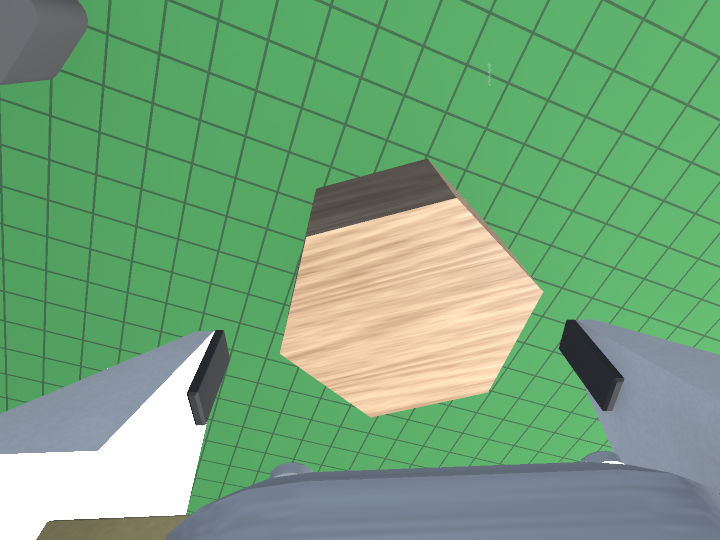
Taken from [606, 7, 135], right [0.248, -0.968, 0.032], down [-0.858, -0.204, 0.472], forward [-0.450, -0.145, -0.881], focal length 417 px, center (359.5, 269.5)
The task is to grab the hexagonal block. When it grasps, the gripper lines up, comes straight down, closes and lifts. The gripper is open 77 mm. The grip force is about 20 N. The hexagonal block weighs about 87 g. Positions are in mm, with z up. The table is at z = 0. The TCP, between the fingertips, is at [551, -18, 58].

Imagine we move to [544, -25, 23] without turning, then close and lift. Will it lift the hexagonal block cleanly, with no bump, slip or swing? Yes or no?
Yes

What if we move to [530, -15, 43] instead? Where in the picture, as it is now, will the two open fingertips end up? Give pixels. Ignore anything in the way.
[222, 366] and [494, 358]

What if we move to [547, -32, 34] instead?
[298, 311] and [562, 304]

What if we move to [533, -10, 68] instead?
[173, 429] and [513, 417]

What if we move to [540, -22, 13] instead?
[268, 288] and [496, 281]
